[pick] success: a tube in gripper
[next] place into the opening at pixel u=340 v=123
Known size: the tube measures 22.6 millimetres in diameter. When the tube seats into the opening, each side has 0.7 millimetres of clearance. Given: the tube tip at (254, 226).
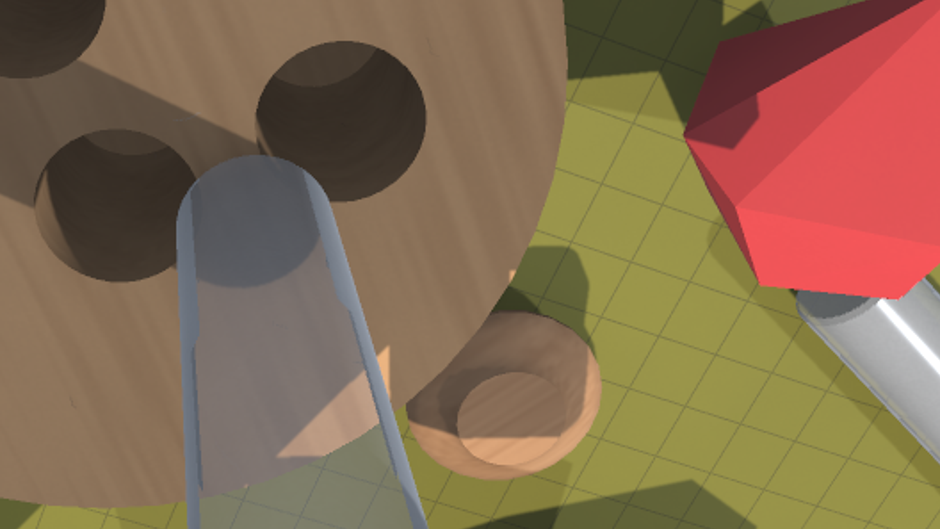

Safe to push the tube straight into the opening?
Not yet. Move the tube 14.4 mm to the right and 13.2 mm nearer to the camera. Then push it straight in.
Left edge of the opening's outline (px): (256, 138)
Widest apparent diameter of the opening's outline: 172 px
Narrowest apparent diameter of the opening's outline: 159 px
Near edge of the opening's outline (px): (328, 42)
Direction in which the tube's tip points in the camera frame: [-0.05, -0.41, 0.91]

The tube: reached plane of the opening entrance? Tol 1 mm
Yes
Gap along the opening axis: 0.6 mm
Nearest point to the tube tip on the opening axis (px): (341, 125)
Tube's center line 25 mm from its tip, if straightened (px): (262, 309)
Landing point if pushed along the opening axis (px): (254, 225)
